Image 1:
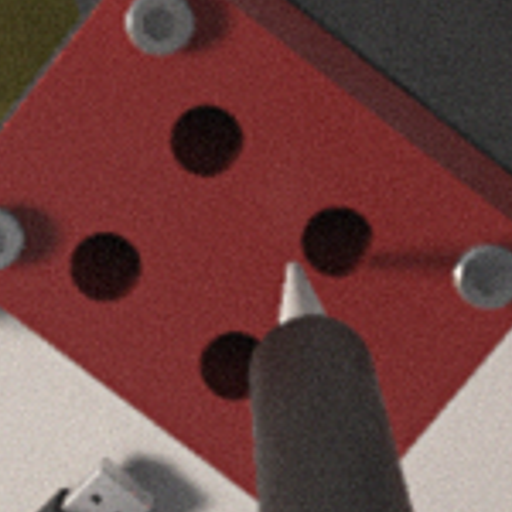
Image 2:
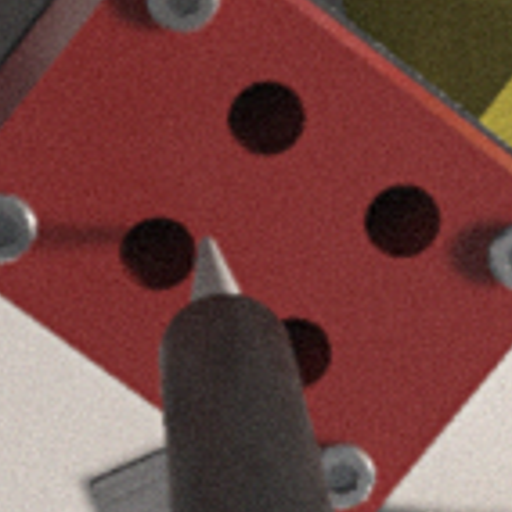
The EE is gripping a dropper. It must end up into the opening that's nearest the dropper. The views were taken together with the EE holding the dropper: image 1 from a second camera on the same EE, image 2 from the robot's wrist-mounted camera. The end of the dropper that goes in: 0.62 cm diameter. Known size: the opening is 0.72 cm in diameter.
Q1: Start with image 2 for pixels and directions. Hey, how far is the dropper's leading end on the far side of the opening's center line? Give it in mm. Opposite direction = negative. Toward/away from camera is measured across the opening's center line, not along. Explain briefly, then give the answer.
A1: Image 2: tip at (206, 243), opening at (158, 253)
Image 1: tip at (294, 268), opening at (337, 241)
Let g be the gap along the axis, d the offset away from image 2's camera, and s the offset to the right in image 2
s ≈ 4.5 mm
In image 2 it looks 0.0 mm out along the axis: 0.29 g + 0.96 d - 0.04 s = 0.0
In image 1 it looks 2.1 mm out along the axis: 0.26 g - 0.95 d + 0.16 s = 2.1
Solving: g = 2.8 mm, d = -0.7 mm
Final answer: -0.7
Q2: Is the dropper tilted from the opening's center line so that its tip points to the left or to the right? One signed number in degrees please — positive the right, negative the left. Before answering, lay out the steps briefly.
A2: Tip at (206, 243)
50 mm back along its center line: (241, 452)
If it were straight, that would be at (274, 452)
The difference has a component of 32.6 px to the left
At about 15.2 px/mm, that's 32.6 / 15.2 = 2.1 mm
Its back end leans asin(2.1 / 50) = 2° that way, so its tip points to the right
Final answer: 2
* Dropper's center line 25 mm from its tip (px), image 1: (308, 351)
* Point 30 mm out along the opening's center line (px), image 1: (346, 338)
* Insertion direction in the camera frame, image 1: [0.04, -0.16, 0.99]
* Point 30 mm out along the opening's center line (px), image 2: (183, 362)
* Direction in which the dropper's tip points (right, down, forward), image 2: [0.00, -0.16, 0.99]
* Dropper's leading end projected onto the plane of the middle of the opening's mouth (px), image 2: (203, 234)
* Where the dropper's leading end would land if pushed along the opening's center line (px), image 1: (294, 259)
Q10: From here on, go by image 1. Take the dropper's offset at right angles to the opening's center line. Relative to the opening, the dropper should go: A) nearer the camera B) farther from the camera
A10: A
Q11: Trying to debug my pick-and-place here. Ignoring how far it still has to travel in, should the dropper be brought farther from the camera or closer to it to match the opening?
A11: Closer
